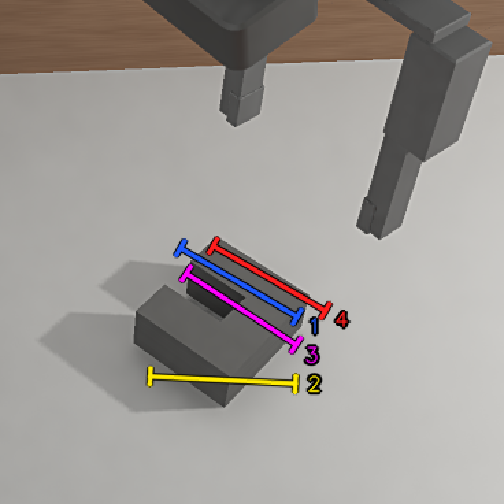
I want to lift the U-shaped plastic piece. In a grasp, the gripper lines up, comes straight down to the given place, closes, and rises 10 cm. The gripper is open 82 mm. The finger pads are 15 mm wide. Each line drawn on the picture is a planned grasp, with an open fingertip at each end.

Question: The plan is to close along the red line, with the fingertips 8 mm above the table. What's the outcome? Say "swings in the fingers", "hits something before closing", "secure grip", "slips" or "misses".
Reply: misses
